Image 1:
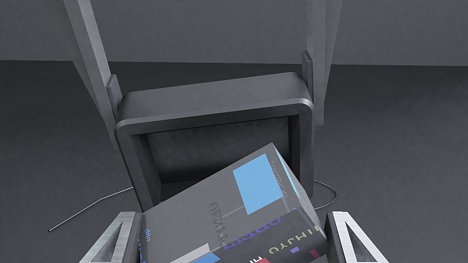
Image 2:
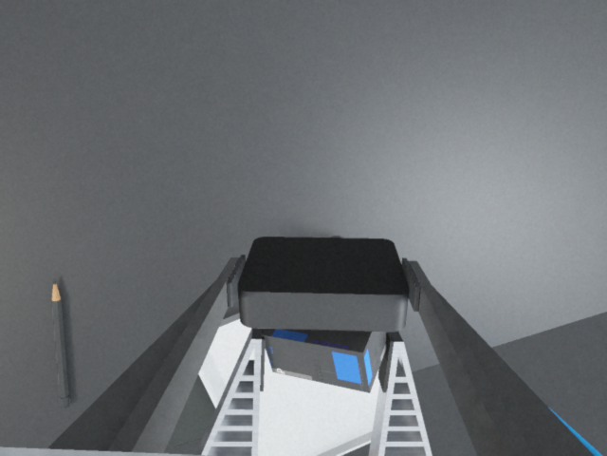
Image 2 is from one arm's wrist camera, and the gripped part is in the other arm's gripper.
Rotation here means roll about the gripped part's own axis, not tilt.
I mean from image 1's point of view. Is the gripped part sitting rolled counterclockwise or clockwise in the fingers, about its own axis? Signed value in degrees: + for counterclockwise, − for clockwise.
+26.9
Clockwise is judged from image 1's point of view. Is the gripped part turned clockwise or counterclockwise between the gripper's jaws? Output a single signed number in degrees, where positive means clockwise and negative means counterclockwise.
-26.9
